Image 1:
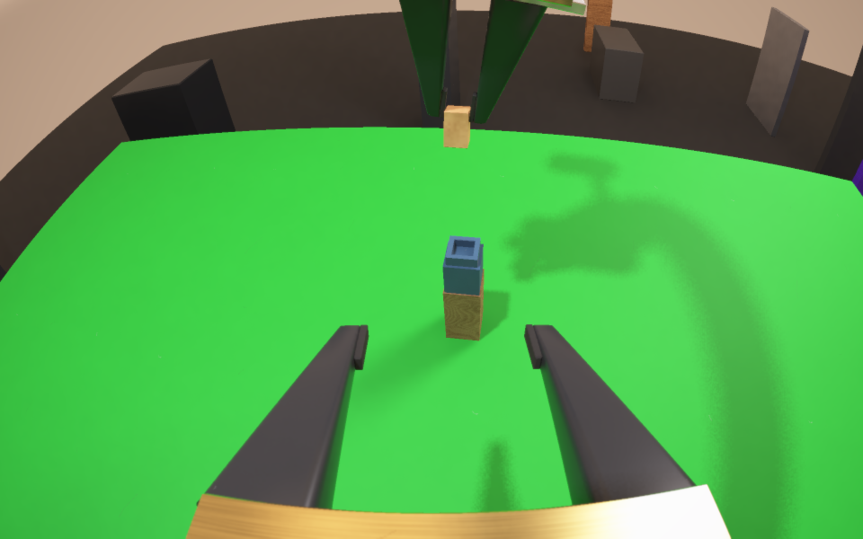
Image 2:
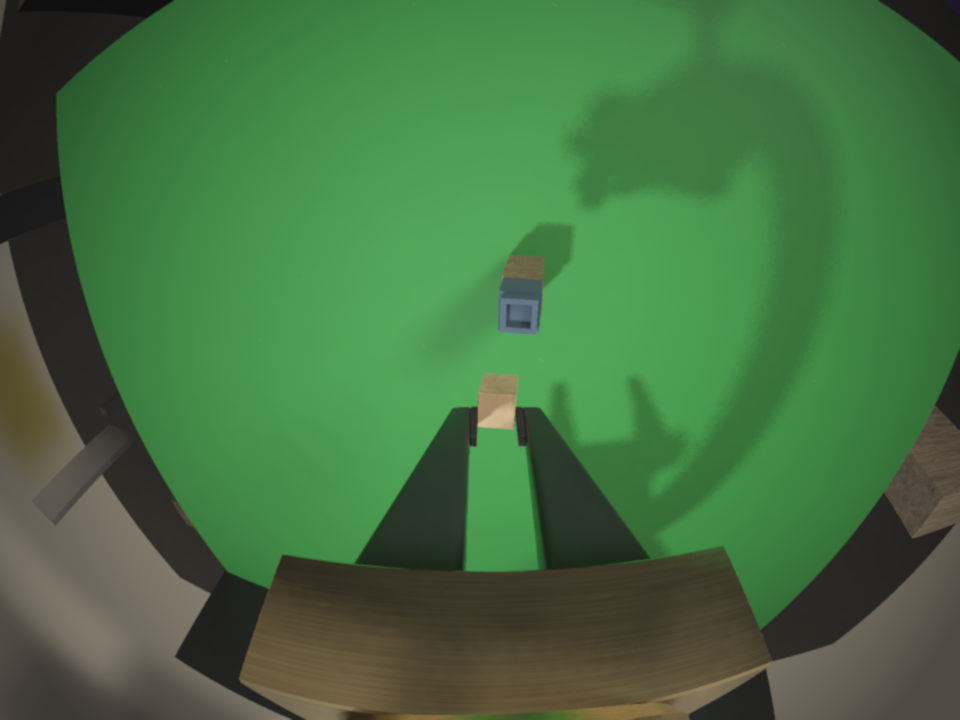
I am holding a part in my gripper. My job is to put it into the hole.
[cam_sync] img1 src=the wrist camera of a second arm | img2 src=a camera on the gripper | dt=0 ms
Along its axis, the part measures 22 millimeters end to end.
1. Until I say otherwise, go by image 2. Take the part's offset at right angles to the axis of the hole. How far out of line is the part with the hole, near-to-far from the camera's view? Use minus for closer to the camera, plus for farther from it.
-1.9 mm
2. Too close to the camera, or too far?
Too close.
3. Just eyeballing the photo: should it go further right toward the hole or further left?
It should go further right.
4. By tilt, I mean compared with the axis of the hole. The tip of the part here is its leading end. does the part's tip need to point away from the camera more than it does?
no
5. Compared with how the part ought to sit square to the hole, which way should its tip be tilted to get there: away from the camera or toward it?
Toward it
